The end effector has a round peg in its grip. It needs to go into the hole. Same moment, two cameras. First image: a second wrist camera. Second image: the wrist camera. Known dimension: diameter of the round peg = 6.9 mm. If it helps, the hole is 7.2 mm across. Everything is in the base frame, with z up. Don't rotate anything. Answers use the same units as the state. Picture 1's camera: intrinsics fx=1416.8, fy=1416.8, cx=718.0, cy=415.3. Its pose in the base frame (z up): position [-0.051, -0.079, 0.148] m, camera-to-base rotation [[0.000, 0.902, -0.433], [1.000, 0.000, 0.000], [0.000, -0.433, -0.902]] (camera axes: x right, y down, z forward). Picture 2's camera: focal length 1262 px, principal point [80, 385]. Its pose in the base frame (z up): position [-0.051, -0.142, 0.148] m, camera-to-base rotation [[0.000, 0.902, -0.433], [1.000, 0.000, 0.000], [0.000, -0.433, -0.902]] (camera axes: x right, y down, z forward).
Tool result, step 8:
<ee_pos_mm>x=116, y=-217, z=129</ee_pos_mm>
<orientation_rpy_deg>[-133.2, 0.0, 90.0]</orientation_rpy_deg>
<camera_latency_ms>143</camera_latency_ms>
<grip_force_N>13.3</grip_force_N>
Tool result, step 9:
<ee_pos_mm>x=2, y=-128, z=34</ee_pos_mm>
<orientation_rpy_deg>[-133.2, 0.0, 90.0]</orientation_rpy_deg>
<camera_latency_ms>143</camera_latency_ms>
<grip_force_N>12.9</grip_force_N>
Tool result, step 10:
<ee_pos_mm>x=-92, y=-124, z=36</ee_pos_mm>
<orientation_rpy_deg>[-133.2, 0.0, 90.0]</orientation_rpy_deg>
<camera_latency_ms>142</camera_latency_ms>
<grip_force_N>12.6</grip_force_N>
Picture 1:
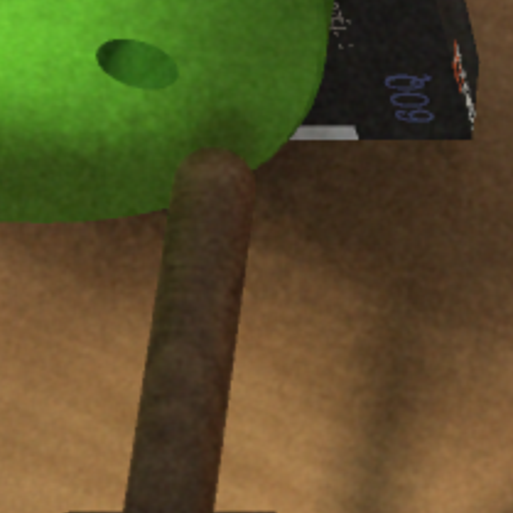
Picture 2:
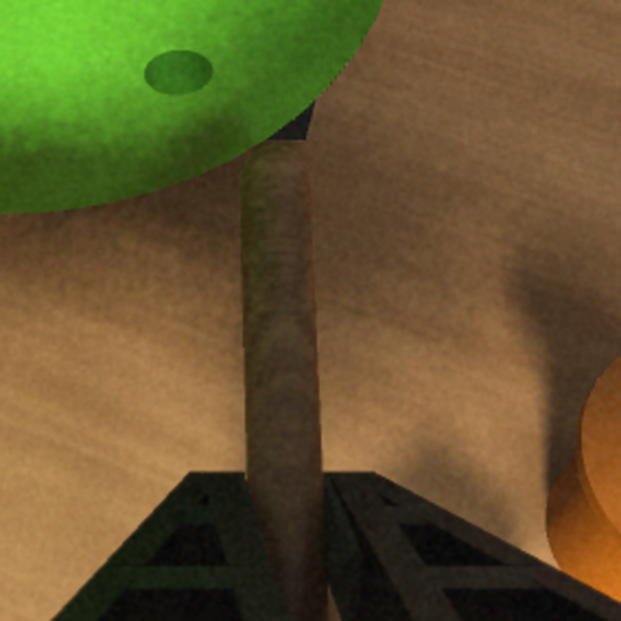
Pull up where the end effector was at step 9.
x=2, y=-128, z=34
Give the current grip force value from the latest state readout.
12.6 N
